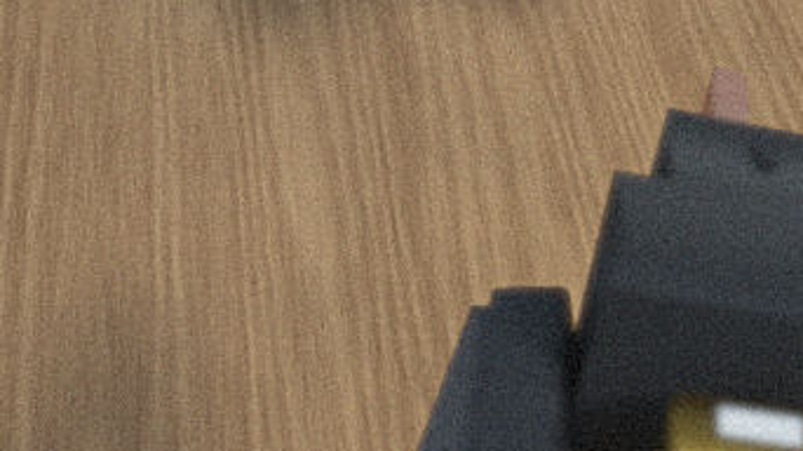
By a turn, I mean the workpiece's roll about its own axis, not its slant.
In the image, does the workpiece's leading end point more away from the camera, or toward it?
away

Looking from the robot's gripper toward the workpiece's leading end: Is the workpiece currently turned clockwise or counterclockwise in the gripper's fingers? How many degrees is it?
clockwise, 15 deg

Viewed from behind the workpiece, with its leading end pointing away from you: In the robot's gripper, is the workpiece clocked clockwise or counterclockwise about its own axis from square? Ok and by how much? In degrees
clockwise, 15 deg
